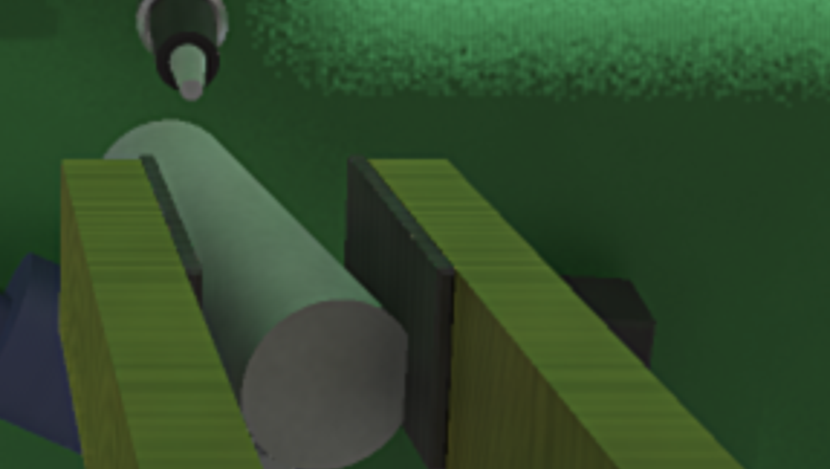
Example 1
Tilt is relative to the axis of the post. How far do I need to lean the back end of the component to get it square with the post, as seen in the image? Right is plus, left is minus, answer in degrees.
-16°
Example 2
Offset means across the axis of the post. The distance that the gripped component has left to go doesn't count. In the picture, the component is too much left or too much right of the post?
Too much left
